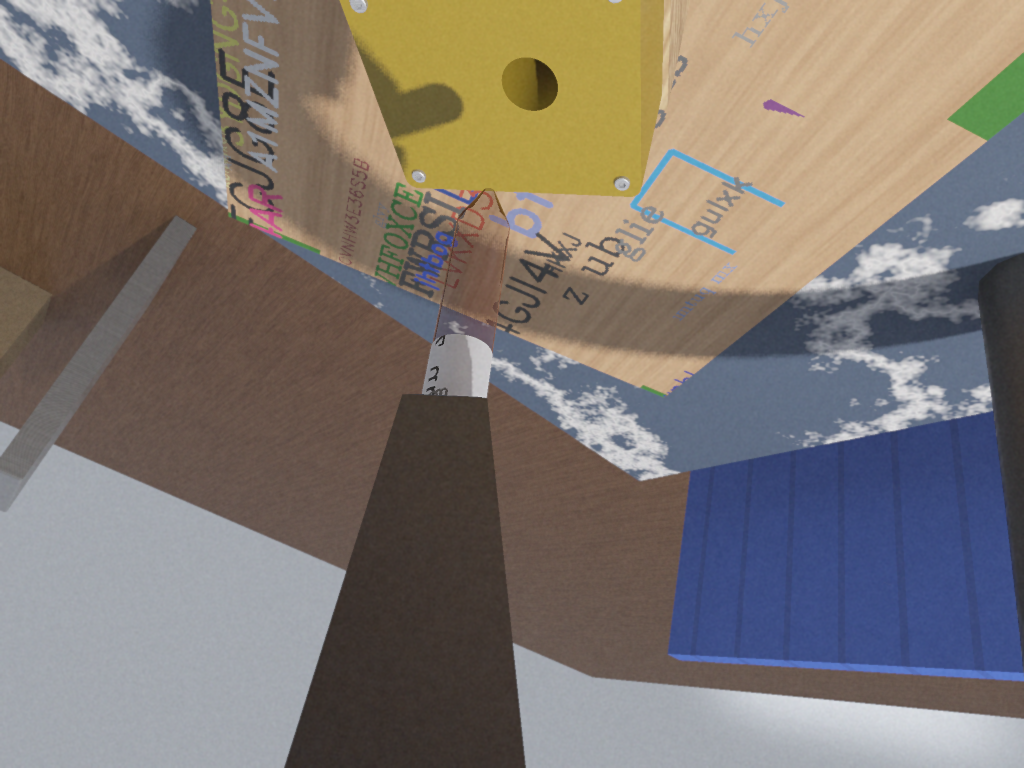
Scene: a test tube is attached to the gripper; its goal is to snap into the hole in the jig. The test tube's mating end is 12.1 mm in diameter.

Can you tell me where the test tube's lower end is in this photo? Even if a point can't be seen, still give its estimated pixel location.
[488, 192]

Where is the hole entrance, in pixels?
[529, 85]

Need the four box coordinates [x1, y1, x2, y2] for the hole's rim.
[501, 57, 558, 110]

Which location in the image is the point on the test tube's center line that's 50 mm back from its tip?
[458, 372]

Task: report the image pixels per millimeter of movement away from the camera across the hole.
3.3

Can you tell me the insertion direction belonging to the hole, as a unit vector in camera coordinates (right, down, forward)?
[0.25, -0.83, 0.50]

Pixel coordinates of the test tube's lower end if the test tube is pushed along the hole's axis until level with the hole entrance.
[530, 86]

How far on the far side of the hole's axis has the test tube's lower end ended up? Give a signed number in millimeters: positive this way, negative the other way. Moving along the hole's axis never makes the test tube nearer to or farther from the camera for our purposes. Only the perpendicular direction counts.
0.1

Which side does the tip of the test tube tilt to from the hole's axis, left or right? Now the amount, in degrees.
Left, 8 degrees

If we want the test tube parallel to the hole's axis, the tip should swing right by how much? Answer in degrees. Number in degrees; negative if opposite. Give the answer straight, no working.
8

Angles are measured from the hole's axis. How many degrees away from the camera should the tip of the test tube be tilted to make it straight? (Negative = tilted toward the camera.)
-3°

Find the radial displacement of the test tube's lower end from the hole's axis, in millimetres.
0.4 mm
